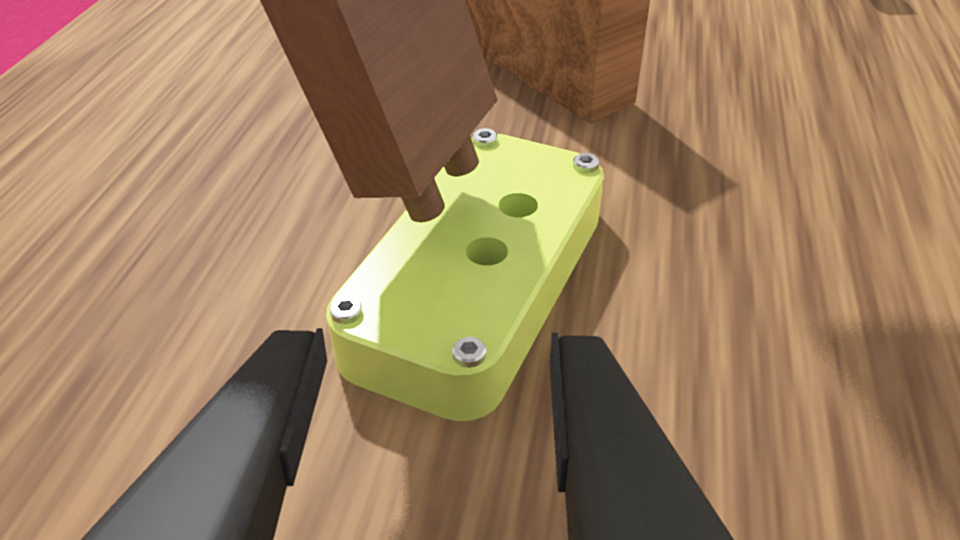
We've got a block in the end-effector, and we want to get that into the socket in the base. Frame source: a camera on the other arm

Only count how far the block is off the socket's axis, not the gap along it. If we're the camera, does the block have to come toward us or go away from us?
toward us

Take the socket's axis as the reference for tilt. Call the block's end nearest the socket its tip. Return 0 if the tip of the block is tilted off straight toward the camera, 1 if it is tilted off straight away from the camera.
0

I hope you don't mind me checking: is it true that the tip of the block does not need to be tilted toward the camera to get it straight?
Yes

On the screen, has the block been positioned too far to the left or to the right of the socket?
It has been positioned too far to the left.

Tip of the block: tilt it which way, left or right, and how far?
17° to the left

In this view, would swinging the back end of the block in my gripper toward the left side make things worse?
Yes
